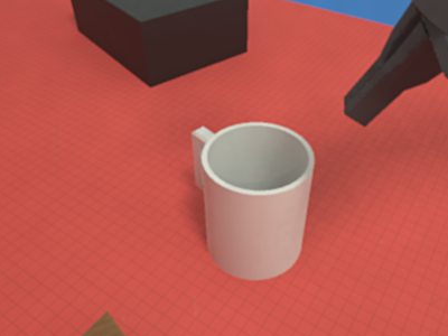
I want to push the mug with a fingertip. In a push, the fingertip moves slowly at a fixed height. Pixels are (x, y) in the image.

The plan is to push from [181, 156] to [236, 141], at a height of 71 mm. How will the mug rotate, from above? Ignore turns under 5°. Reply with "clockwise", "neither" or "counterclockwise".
clockwise
